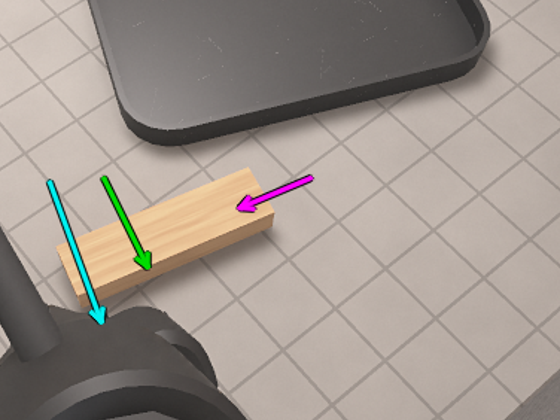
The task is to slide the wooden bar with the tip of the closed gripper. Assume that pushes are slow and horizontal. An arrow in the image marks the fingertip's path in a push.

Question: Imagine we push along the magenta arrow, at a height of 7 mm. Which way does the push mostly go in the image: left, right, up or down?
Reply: left

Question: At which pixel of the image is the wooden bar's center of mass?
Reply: (166, 236)

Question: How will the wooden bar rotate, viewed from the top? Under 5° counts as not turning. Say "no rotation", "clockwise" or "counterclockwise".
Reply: no rotation
